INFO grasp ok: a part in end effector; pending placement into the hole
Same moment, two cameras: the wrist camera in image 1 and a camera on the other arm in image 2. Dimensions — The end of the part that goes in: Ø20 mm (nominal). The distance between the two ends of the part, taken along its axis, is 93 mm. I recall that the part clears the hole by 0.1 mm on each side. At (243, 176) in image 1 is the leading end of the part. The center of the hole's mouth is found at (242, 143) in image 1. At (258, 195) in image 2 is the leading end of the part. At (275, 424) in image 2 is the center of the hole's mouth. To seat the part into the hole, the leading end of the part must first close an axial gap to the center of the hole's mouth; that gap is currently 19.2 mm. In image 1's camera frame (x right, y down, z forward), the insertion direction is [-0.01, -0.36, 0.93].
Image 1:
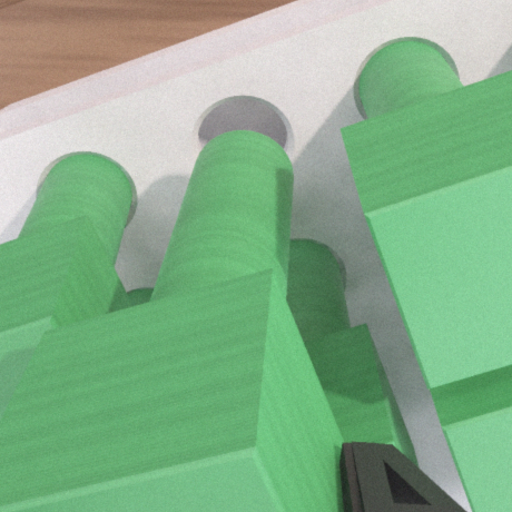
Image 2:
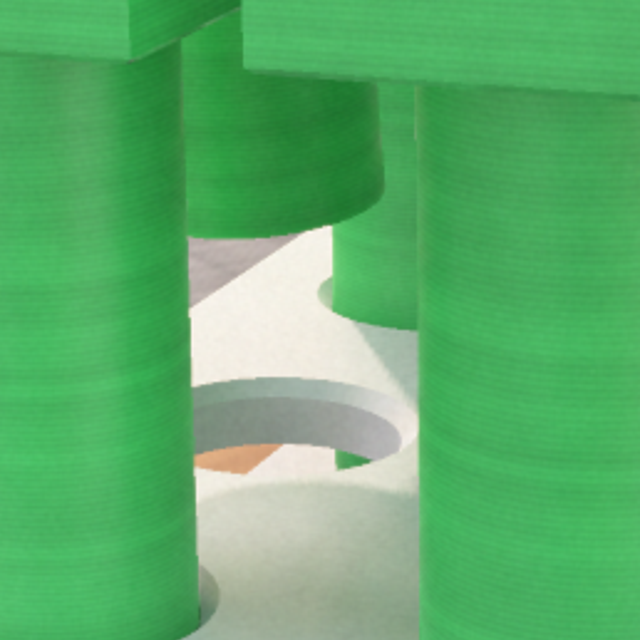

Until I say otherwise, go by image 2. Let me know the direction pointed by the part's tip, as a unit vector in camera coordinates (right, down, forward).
[0.15, 0.94, 0.31]
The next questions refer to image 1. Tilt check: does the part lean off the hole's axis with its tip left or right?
Right
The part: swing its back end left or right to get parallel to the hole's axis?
Right
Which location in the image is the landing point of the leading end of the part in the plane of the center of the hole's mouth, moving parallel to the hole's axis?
(243, 137)
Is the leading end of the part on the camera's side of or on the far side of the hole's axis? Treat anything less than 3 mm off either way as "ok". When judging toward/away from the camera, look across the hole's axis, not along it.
ok
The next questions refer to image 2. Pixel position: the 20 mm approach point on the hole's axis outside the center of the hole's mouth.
(270, 189)
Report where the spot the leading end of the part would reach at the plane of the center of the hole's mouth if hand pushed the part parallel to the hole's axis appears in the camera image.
(263, 419)
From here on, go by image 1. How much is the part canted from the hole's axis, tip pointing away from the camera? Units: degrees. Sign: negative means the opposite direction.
0
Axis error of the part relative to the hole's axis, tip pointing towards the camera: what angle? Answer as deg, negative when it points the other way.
0
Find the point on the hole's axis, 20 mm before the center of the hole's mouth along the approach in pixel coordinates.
(242, 184)
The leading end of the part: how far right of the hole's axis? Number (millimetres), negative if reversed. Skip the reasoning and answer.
0.1
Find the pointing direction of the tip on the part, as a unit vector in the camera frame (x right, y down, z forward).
[0.08, -0.36, 0.93]
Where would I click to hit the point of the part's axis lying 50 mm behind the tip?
(214, 329)
